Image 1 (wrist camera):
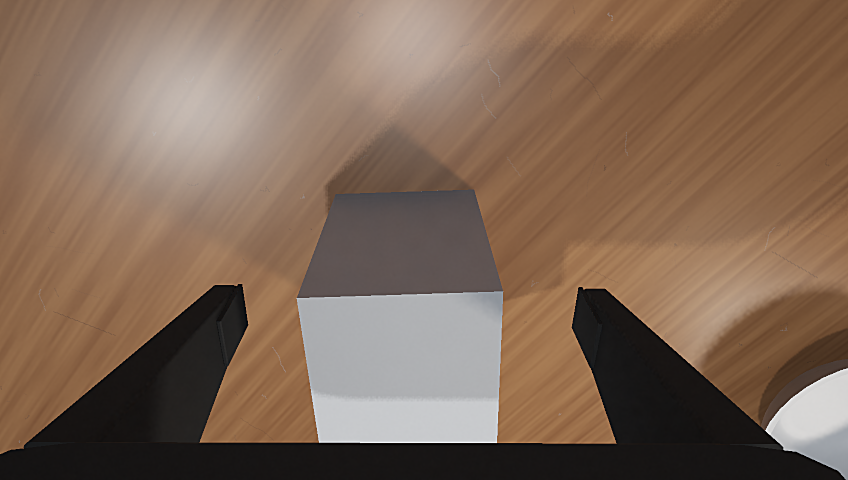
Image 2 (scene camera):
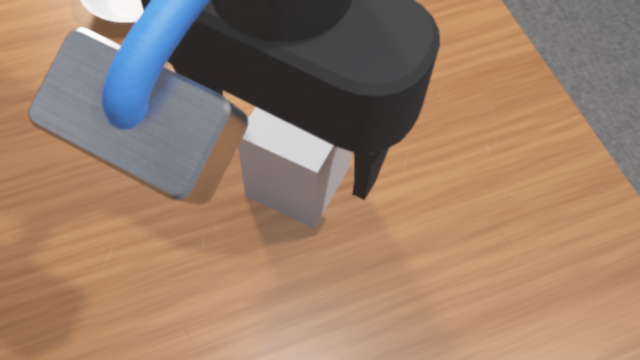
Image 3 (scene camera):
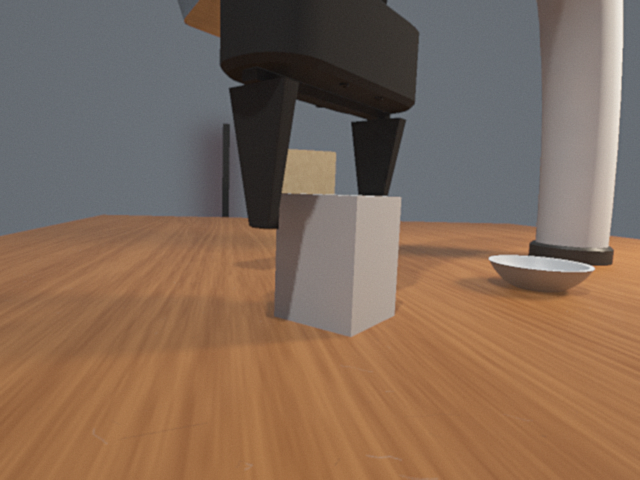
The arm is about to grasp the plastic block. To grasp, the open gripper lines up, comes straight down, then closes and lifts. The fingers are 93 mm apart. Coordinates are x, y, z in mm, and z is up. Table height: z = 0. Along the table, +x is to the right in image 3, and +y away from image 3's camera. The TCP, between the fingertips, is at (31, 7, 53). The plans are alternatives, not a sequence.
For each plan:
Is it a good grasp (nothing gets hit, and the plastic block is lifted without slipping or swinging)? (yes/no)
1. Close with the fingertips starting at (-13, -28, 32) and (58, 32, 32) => yes
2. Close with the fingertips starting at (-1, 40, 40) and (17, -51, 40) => no
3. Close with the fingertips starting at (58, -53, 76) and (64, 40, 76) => no
